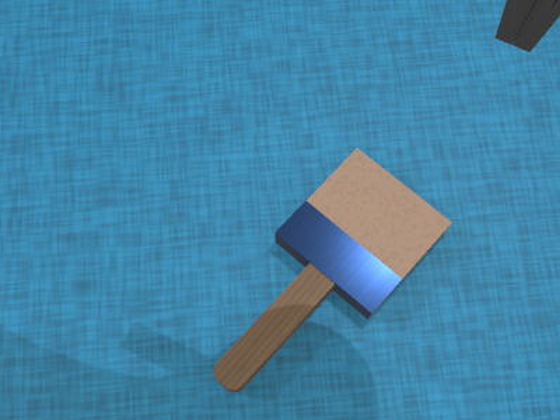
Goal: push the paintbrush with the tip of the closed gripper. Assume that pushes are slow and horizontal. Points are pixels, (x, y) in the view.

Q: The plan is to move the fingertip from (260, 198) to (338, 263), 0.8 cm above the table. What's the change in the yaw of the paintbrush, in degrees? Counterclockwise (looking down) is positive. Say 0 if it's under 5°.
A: 0
